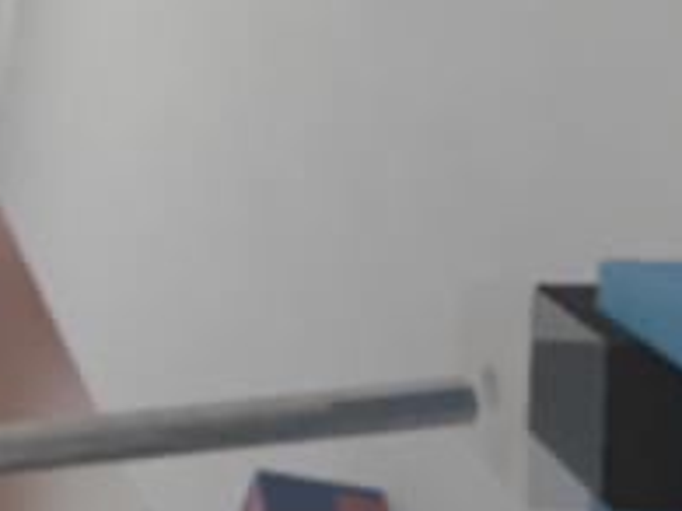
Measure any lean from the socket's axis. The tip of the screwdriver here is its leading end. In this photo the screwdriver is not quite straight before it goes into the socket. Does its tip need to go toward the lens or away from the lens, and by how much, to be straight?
Toward the lens, 3.2°
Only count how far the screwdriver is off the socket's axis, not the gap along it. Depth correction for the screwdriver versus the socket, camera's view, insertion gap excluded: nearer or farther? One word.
farther
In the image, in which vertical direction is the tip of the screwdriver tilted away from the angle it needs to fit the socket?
Up
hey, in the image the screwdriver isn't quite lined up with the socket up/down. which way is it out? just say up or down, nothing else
down
